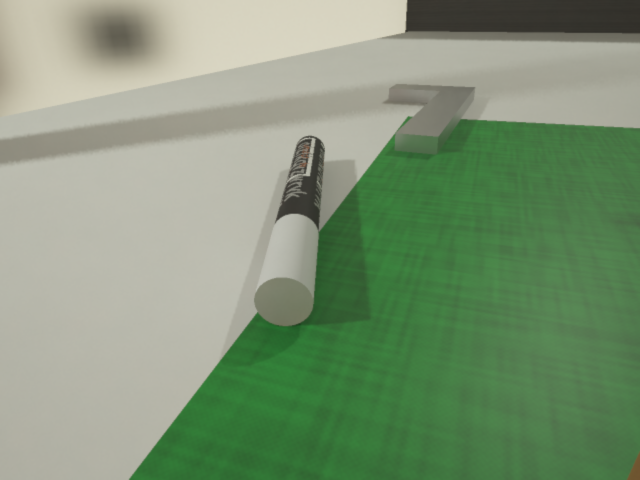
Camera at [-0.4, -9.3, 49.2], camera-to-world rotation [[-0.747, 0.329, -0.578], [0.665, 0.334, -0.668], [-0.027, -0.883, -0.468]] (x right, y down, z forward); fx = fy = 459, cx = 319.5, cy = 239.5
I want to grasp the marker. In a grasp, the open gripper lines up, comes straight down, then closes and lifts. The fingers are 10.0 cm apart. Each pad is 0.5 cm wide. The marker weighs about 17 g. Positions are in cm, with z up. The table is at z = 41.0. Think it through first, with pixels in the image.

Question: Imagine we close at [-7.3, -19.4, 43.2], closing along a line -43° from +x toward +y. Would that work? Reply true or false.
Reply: Open fingertips: [105, 227] and [442, 223]
Their height above the table: 2.2 cm
Way in: clear.
Between the pads: nothing. They close 0.6 cm short of it.
Answer: false
